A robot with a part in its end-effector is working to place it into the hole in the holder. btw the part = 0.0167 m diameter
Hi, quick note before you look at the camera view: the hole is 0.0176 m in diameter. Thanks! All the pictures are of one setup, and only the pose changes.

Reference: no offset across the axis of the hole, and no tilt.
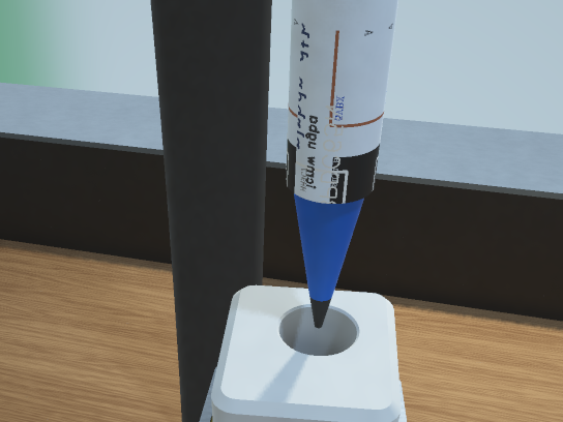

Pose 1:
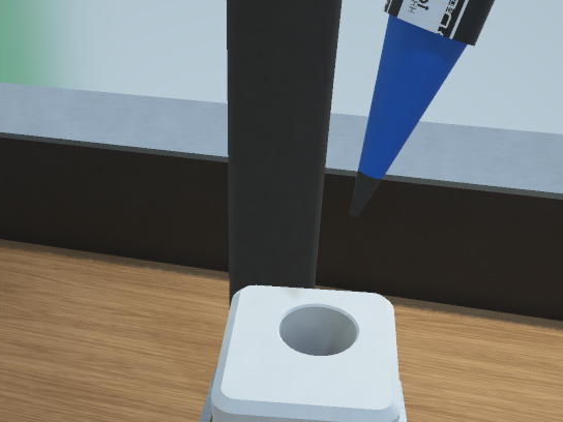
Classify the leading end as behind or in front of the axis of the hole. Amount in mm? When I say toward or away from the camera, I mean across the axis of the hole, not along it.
behind, 1.5 mm

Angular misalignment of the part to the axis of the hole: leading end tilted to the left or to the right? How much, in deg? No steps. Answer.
left, 16 degrees
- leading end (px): (353, 215)
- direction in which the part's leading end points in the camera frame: [-0.31, 0.79, 0.52]
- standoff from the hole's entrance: 28.2 mm

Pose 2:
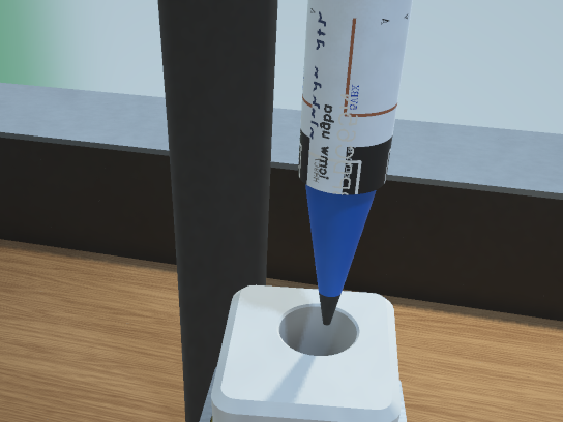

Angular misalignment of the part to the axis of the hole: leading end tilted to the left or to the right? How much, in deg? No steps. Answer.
left, 1 degree
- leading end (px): (326, 323)
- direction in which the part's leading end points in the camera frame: [-0.03, 0.76, 0.65]
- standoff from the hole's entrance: 1.7 mm

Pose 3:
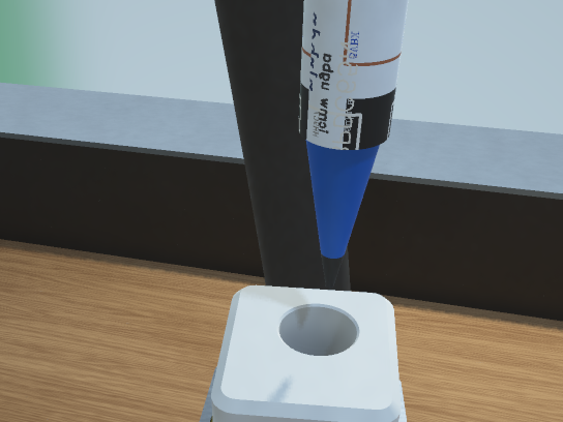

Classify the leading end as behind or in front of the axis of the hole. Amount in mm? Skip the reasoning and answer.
behind, 3.1 mm

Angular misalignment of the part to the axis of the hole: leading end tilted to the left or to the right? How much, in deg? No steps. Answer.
0 degrees
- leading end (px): (329, 286)
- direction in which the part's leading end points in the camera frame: [-0.02, 0.73, 0.68]
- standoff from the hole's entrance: 9.6 mm

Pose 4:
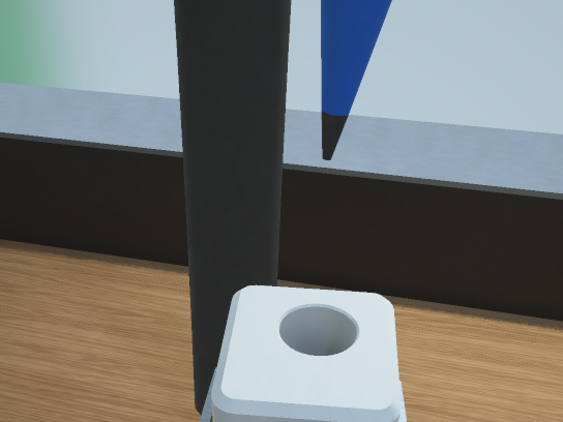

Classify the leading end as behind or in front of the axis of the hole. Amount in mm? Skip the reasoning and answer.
behind, 1.4 mm

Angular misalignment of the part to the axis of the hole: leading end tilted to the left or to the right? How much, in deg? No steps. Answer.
left, 6 degrees
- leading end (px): (326, 158)
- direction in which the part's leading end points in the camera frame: [-0.13, 0.78, 0.61]
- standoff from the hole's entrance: 39.6 mm
